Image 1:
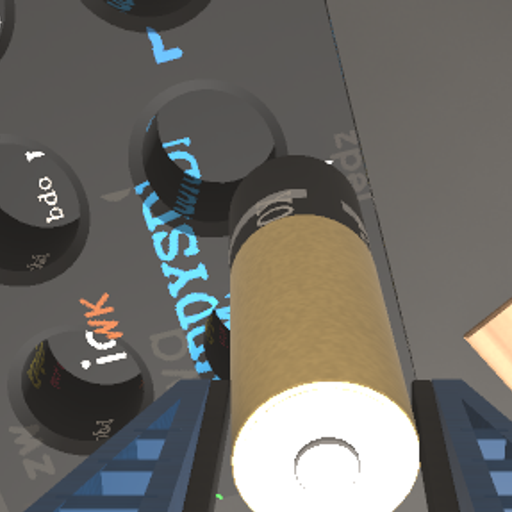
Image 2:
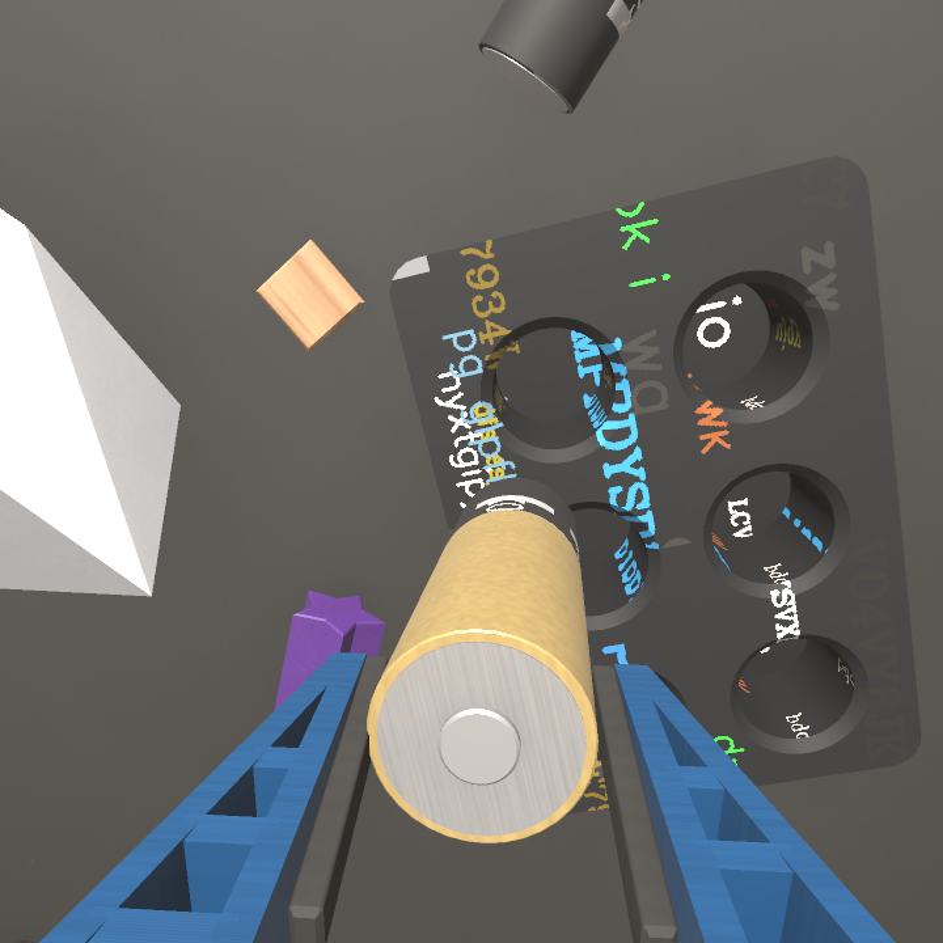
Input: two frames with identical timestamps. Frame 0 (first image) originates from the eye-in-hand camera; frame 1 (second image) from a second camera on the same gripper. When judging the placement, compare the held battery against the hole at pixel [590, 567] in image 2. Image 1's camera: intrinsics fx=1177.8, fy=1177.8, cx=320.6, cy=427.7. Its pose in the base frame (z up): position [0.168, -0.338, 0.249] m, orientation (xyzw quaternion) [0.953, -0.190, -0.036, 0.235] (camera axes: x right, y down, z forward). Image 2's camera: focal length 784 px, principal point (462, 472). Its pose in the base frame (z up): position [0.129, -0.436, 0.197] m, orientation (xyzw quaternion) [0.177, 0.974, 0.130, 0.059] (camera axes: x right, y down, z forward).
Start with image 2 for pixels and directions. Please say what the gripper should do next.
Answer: Tilt the held battery's back end 5.4° away from the camera, pivoting on its tip. Move the held battery 12.4 mm right and 9.9 mm away from the camera. Then guide it straight in.
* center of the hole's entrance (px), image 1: (208, 160)
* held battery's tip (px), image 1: (294, 217)
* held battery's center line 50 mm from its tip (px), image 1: (315, 372)
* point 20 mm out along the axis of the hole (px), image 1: (199, 196)
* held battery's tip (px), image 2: (517, 535)
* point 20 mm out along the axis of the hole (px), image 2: (601, 616)
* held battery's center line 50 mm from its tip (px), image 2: (496, 650)
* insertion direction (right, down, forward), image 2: [0.07, -0.27, 0.96]
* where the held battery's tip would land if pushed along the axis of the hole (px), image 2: (517, 524)
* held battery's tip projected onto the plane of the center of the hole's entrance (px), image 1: (294, 207)
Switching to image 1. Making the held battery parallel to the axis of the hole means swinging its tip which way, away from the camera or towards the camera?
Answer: away
